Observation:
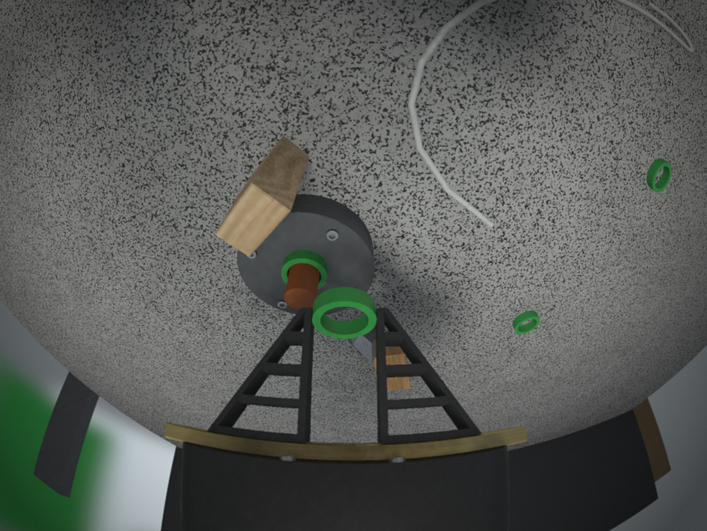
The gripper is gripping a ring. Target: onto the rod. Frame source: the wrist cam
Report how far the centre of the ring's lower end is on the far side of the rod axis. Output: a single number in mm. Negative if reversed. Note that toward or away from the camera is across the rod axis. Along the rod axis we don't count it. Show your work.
Leading end at (344, 307), rod at (300, 299)
Gap along the axis ≈ 19.1 mm
Pushed straight on, it lands at (345, 273)
Its miss has a component of 30.7 px closer to the camera
Scale that way ≈ 1.5 px/mm
Offset = 30.7 / 1.5 = 20.5 mm
Answer: -20.5

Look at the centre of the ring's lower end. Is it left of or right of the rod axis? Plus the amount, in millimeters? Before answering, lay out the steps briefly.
Leading end at (344, 307), rod at (300, 299)
Gap along the axis ≈ 19.1 mm
Pushed straight on, it lands at (345, 273)
Its miss has a component of 42.3 px right
Scale that way ≈ 2.17 px/mm
Offset = 42.3 / 2.17 = 19.5 mm
Answer: Right, 19.5 mm

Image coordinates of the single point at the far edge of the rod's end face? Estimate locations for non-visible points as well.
(299, 309)

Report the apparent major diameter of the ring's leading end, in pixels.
62 px

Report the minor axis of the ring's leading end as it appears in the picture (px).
38 px

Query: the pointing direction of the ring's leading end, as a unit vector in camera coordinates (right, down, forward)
[-0.02, -0.70, 0.71]

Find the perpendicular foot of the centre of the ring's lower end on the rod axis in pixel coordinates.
(294, 331)
